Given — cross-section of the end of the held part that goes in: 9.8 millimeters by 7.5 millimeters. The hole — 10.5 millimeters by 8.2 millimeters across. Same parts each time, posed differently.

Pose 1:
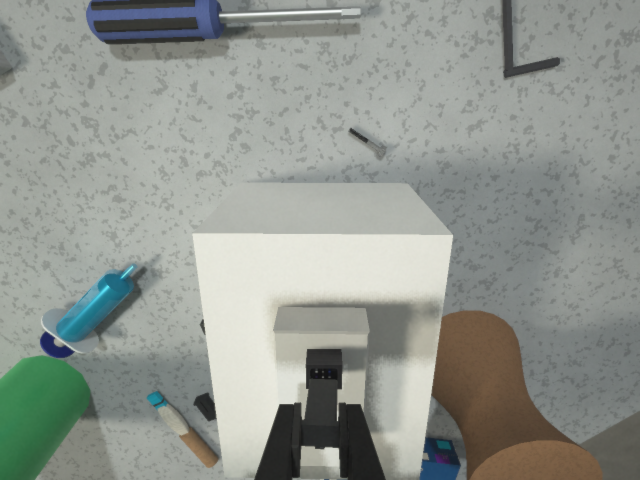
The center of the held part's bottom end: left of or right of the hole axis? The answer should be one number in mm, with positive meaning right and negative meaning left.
0
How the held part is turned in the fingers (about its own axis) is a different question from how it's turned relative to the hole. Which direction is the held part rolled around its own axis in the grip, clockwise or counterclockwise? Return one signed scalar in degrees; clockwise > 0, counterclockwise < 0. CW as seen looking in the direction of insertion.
0
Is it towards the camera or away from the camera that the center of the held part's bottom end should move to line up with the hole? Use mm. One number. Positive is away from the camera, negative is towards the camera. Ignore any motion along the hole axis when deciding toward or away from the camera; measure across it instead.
5
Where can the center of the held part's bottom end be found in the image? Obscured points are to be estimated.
[323, 387]

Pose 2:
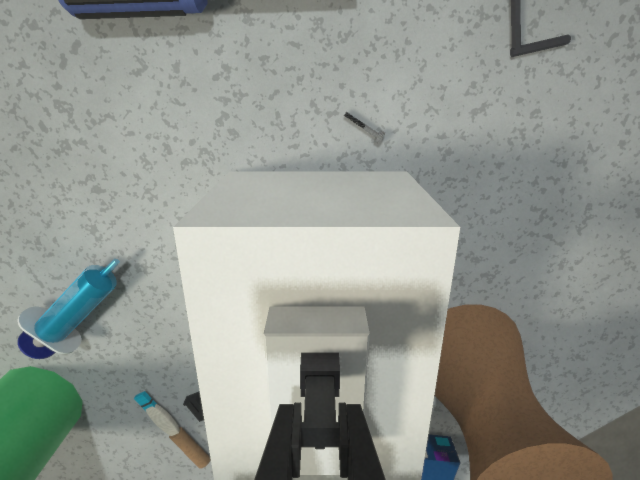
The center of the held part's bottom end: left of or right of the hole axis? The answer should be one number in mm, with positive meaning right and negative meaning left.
0
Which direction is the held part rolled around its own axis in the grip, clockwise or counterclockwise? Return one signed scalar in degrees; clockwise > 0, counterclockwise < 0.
0
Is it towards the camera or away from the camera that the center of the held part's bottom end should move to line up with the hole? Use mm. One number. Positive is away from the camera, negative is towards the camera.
0
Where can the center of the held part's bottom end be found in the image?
[320, 384]

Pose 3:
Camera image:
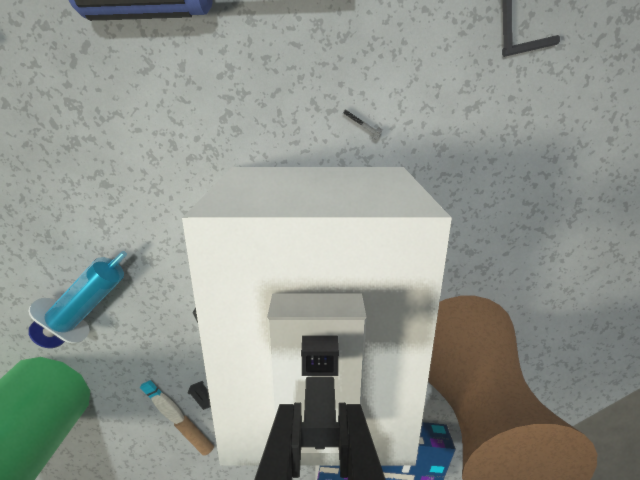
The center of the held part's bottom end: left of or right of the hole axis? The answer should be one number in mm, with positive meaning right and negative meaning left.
0
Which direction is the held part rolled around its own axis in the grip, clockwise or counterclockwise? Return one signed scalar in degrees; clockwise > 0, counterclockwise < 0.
0
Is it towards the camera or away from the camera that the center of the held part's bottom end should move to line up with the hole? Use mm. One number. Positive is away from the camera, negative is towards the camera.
0
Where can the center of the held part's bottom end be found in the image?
[319, 384]

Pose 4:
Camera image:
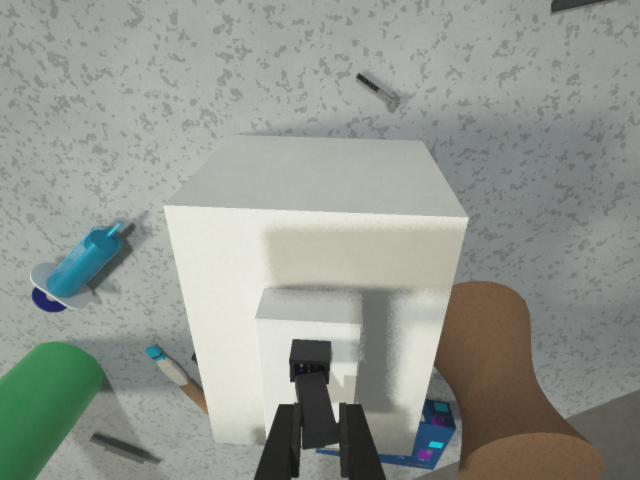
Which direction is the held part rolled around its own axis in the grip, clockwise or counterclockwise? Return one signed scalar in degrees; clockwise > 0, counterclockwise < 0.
2
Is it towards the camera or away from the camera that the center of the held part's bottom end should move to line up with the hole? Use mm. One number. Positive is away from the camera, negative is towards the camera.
-2
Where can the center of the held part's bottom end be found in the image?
[309, 379]

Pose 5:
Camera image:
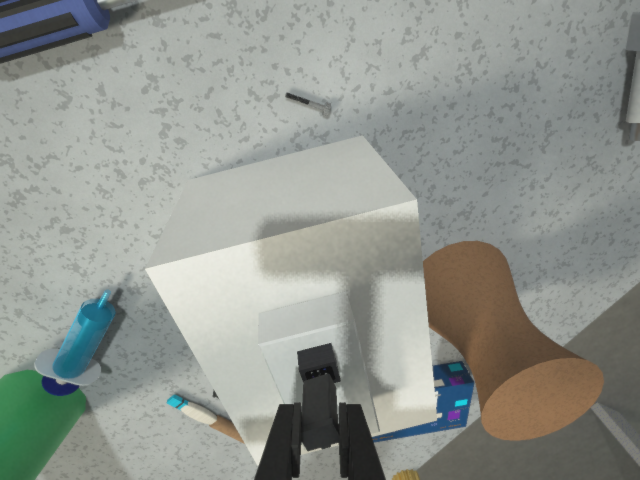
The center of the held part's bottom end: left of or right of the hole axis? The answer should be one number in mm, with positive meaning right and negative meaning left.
-1
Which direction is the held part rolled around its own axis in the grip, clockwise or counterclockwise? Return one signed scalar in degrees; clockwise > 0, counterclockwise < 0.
-22
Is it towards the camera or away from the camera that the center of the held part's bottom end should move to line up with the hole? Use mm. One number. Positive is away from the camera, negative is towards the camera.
7
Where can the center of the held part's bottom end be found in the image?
[319, 384]

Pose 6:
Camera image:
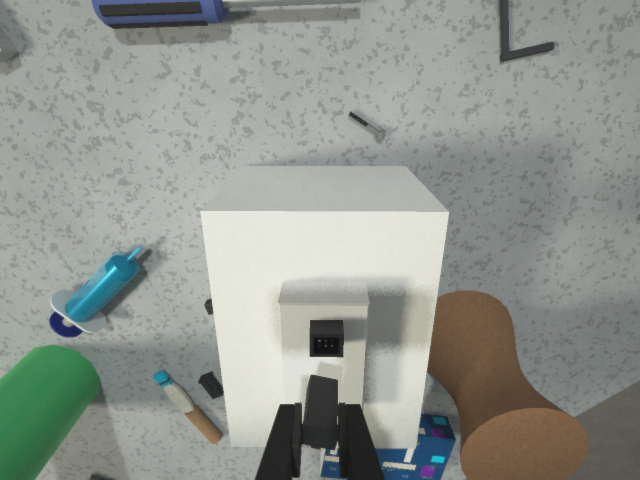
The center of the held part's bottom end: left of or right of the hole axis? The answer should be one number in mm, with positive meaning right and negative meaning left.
-2
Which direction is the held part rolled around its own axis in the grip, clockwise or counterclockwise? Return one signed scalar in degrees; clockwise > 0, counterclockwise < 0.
12
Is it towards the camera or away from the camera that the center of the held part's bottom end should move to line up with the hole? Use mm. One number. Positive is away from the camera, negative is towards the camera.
2
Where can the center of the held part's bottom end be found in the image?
[322, 384]
